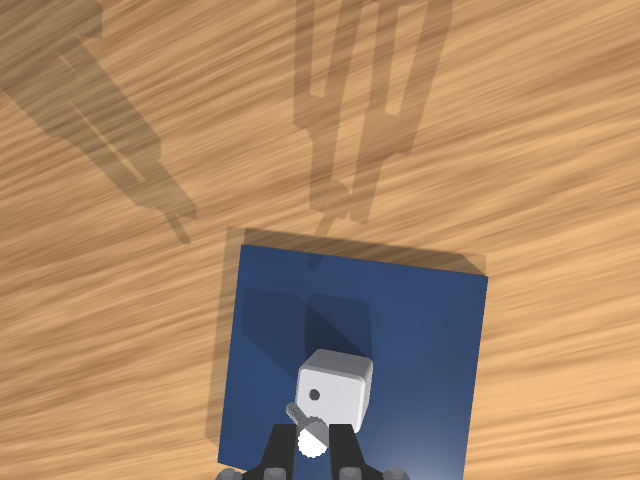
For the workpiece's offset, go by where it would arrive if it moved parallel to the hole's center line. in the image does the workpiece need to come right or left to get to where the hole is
right

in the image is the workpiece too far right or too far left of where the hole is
too far left

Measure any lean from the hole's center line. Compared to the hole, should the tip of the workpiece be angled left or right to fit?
Right.

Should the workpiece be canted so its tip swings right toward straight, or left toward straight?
Right

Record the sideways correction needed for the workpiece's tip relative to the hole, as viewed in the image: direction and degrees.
Right, 35°

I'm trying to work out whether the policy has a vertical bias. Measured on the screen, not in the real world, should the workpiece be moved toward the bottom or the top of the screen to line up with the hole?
Bottom

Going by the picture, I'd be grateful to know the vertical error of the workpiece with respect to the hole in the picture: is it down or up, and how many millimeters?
Up, 2.8 mm
